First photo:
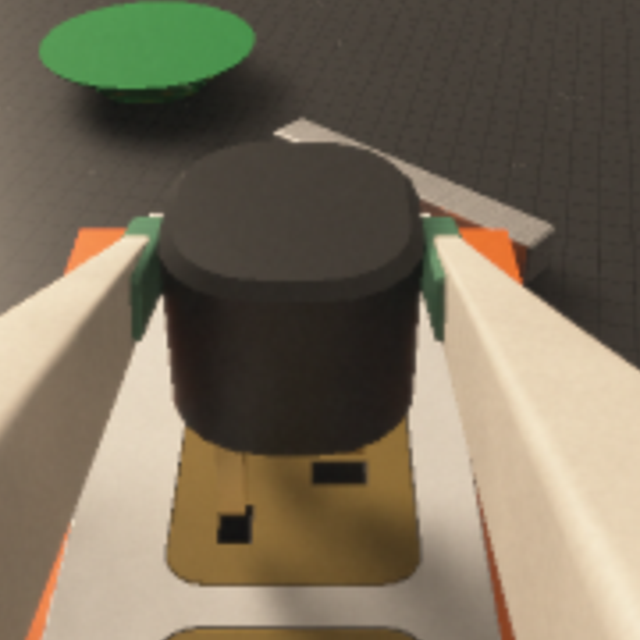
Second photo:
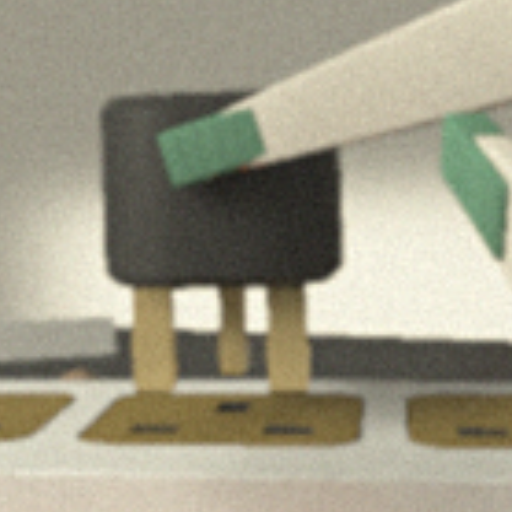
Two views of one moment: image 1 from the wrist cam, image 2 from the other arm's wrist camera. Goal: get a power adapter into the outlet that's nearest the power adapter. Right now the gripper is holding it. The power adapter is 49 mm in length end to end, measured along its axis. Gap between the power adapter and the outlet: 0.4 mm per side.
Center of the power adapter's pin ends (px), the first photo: [295, 448]
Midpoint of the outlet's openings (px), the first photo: [295, 472]
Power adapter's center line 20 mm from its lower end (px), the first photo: [294, 357]
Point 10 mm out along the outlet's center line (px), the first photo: [294, 429]
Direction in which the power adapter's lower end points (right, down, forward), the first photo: [0.00, 0.84, 0.55]
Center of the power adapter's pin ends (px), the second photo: [229, 380]
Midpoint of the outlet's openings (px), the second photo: [228, 416]
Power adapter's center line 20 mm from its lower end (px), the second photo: [225, 262]
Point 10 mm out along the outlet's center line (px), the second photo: [226, 357]
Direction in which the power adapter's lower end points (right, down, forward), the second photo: [0.03, 1.00, -0.03]
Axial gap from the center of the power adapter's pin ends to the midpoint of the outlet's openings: 6.2 mm
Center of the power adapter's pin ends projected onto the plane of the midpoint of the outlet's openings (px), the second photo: [230, 416]
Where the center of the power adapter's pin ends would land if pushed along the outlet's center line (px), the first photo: [295, 474]

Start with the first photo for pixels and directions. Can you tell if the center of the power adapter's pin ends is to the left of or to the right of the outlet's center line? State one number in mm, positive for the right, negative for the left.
0.0
